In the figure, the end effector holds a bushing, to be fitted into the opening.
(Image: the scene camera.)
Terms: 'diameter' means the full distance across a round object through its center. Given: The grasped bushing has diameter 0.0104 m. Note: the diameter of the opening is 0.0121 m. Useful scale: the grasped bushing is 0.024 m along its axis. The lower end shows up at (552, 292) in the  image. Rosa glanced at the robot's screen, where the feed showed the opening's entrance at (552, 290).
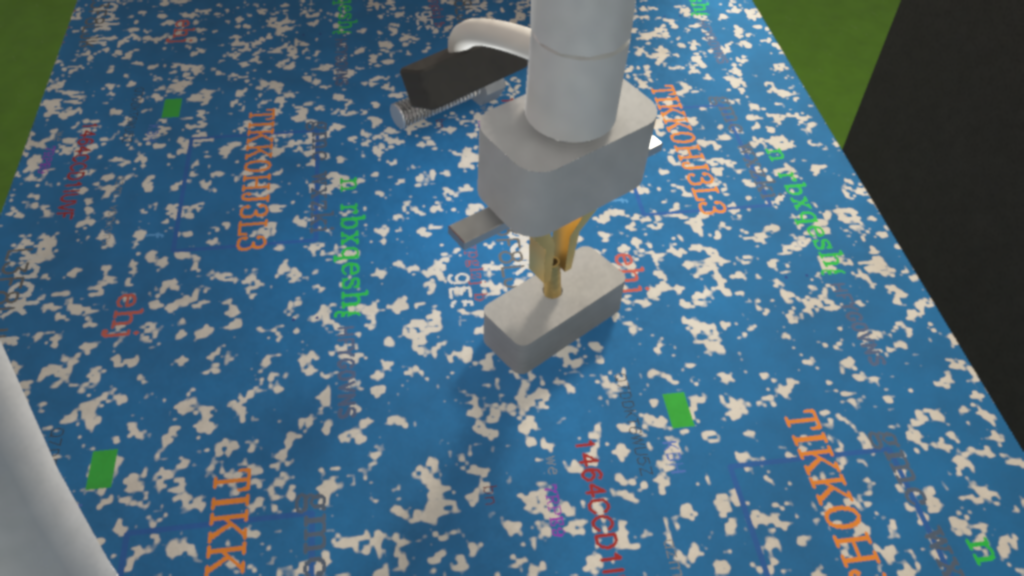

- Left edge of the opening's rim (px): (542, 289)
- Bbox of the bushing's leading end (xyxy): [543, 287, 561, 298]
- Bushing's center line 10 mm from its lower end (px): (552, 279)
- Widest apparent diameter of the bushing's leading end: 18 px
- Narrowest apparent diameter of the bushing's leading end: 12 px
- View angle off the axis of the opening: 42°
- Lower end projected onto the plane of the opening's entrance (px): (552, 295)
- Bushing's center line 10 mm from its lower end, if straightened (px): (553, 281)

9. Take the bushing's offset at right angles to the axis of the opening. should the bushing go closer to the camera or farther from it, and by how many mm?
farther from the camera, 4.2 mm

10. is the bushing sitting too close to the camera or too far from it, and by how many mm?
too close to the camera, 4.2 mm

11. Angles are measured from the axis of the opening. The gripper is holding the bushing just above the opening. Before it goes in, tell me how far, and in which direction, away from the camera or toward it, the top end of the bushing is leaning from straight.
6 degrees, away from the camera

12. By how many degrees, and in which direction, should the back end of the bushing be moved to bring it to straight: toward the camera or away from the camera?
6°, toward the camera

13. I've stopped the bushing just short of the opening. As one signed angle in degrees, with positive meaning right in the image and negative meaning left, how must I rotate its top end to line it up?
6°

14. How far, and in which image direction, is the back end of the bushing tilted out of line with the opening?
6° to the left
